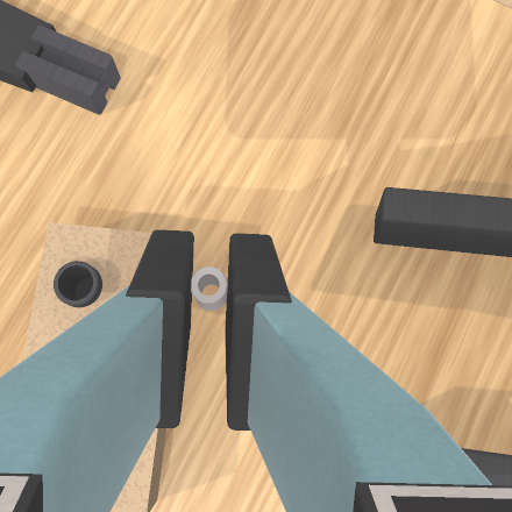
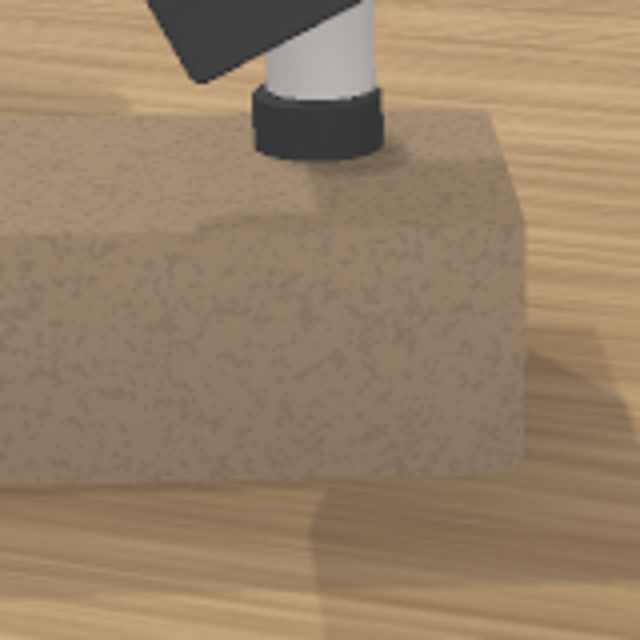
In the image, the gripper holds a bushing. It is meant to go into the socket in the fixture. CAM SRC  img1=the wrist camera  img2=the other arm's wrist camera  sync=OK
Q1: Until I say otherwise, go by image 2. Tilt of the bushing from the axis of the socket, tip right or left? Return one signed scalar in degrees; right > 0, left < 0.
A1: 1

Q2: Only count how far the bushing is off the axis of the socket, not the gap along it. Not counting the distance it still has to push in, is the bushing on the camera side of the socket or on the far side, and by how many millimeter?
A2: On the camera side, 36.9 mm.
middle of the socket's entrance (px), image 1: (75, 282)
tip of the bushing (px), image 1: (211, 294)
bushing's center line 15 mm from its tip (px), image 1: (209, 286)
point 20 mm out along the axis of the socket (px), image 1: (54, 270)
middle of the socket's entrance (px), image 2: (317, 88)
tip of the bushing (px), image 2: (320, 86)
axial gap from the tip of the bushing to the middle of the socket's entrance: 9.4 mm
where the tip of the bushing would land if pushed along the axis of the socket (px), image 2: (322, 204)
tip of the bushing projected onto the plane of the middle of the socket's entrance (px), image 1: (213, 298)

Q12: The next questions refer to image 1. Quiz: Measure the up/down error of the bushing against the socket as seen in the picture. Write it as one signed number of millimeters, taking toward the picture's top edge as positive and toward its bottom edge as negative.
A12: -4.1 mm
